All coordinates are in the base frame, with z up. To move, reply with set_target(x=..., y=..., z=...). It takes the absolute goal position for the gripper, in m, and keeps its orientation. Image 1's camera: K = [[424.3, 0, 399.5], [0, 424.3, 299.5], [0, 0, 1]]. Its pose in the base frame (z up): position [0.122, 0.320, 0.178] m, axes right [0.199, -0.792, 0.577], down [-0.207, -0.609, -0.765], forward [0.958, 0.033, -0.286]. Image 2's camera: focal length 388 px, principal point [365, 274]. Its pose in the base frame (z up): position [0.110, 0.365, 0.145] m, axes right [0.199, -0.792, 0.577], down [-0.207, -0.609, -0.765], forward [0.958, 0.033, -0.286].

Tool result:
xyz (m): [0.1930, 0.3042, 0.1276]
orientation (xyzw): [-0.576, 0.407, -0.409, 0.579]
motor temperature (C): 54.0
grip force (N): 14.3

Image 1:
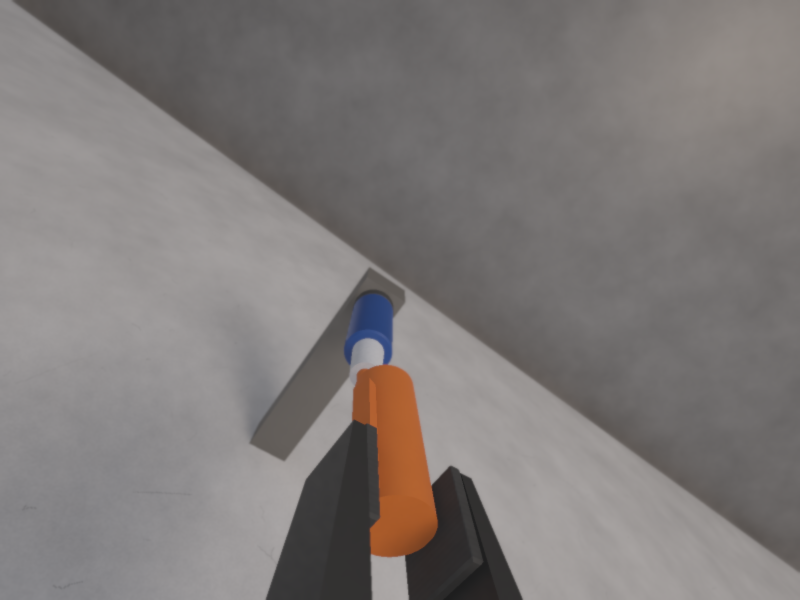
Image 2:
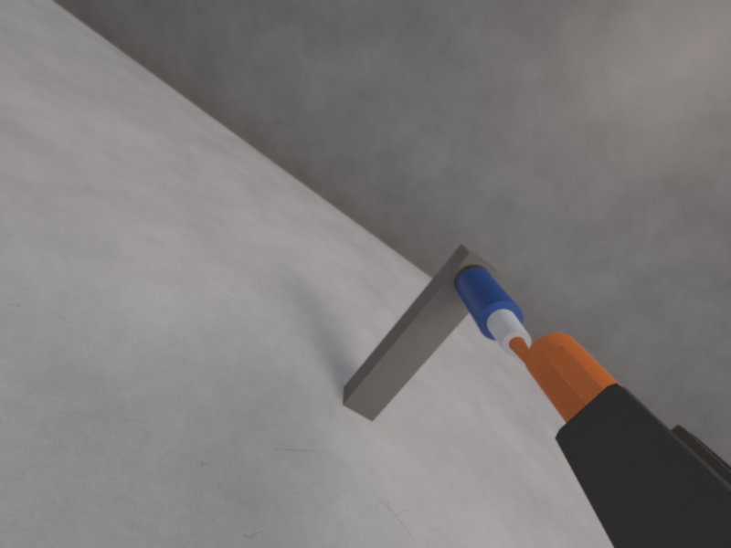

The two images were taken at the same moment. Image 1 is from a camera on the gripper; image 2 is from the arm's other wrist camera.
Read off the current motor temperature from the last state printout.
54.0 C

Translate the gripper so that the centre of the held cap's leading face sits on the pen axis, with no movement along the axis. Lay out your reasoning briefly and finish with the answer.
Now at [0.1930, 0.3042, 0.1276]
Move by [-0.0009, 0.0033, -0.0050]
x: 0.1930 - 0.0009 = 0.1921
y: 0.3042 + 0.0033 = 0.3075
z: 0.1276 - 0.0050 = 0.1226
=> set_target(x=0.1921, y=0.3075, z=0.1226)
